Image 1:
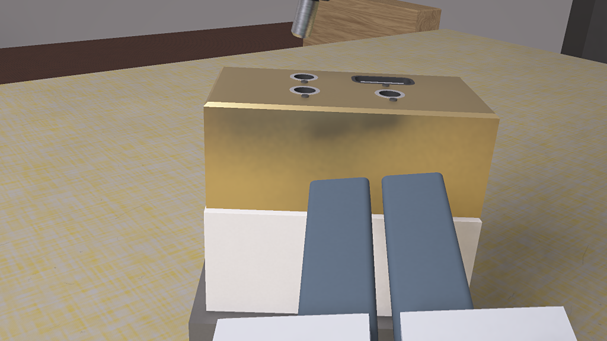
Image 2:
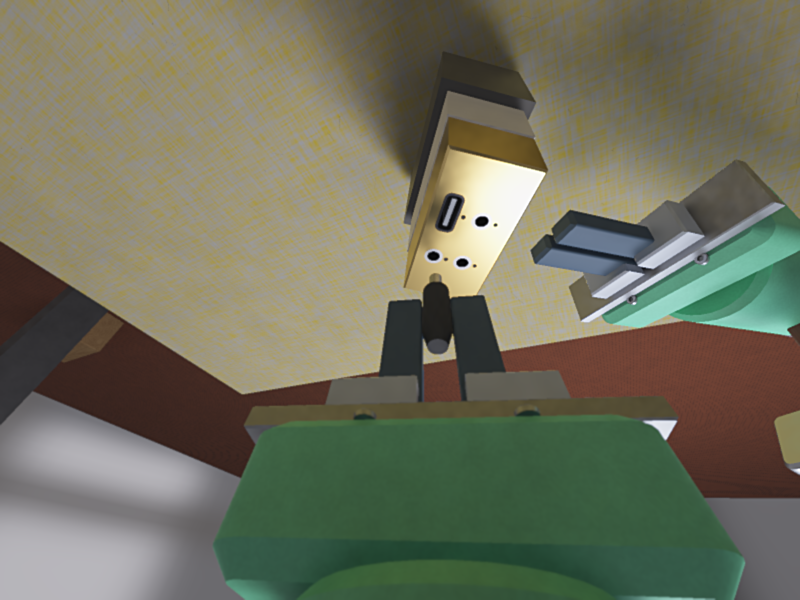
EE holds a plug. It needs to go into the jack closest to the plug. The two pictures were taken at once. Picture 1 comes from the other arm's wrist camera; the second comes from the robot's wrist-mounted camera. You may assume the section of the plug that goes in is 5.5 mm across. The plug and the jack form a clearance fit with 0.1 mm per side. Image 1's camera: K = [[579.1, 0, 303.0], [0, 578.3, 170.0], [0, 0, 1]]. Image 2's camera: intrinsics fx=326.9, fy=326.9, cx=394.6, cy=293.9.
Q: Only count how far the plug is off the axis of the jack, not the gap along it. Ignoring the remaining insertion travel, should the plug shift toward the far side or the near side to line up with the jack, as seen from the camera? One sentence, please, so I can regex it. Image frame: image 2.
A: It should shift toward the near side.

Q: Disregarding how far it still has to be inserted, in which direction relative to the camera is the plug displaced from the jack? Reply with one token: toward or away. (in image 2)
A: away

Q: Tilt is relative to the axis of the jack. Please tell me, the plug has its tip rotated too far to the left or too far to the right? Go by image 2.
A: Too far to the left.

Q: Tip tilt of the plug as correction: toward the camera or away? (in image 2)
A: As correction, the tip should be tilted 11.4° toward the camera.

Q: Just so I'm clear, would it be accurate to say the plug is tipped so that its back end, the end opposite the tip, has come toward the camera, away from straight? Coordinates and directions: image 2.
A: Yes

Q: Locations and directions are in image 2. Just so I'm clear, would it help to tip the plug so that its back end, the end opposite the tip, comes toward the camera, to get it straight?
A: No

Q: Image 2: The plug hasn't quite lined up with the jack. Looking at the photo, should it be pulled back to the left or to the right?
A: It should be pulled back to the left.
